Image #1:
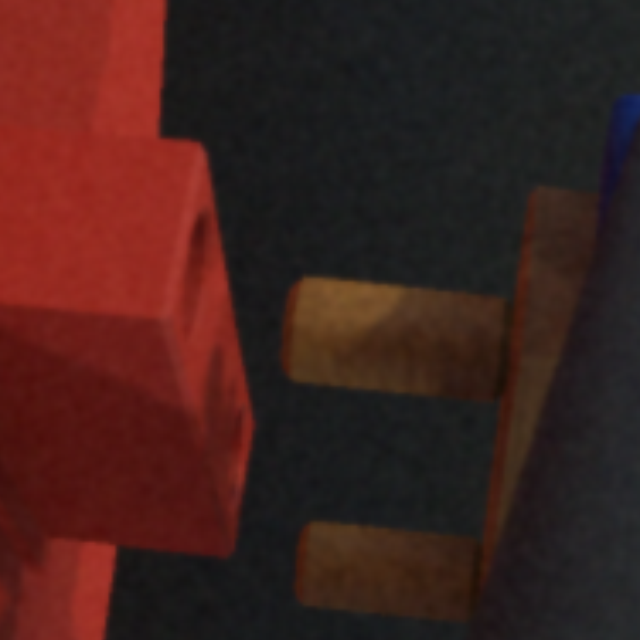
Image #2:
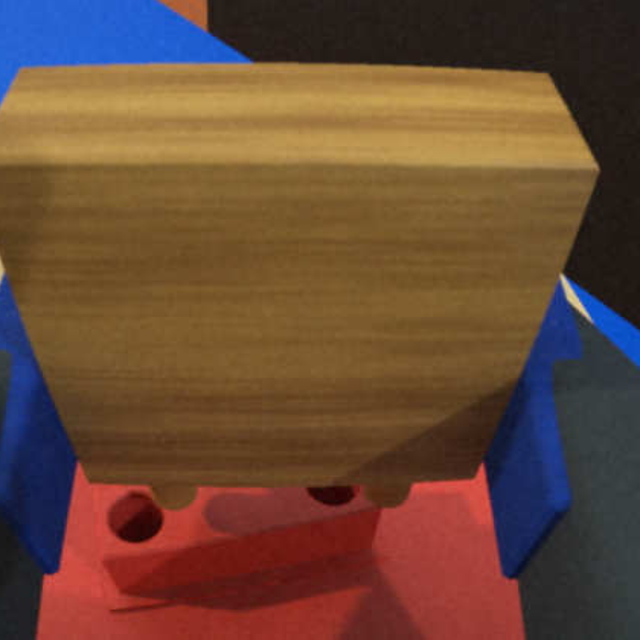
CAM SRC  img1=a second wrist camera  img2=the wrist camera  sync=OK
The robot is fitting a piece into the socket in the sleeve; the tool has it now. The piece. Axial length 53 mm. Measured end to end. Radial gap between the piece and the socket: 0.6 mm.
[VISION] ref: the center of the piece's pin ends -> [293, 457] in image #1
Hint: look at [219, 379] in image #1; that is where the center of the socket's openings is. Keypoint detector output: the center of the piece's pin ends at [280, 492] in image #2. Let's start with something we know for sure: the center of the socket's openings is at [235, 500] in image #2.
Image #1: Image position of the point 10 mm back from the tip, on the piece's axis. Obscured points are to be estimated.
[459, 474]
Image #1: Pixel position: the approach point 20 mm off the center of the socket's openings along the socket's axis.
[562, 416]
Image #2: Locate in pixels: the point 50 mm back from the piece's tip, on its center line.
[286, 140]
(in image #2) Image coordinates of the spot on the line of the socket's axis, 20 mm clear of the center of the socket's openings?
[227, 413]
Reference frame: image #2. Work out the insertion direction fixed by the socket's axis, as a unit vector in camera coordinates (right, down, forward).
[-0.07, 0.73, 0.68]
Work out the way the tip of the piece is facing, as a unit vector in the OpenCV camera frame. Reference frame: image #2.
[-0.06, 0.73, 0.68]
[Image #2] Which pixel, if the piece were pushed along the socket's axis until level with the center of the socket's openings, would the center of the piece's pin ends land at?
[280, 508]
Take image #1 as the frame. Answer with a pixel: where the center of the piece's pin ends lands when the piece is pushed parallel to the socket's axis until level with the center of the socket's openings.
[221, 449]
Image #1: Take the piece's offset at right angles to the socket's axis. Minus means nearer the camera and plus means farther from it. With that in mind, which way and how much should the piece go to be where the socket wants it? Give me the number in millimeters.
-4 mm
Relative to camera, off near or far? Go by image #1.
Far
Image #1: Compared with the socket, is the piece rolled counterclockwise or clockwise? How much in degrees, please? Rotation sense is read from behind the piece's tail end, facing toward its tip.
Clockwise, 12.0°
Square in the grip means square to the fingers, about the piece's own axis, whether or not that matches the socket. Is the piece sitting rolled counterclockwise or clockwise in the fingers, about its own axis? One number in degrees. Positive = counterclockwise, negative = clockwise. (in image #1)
1.5
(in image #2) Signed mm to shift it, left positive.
5 mm
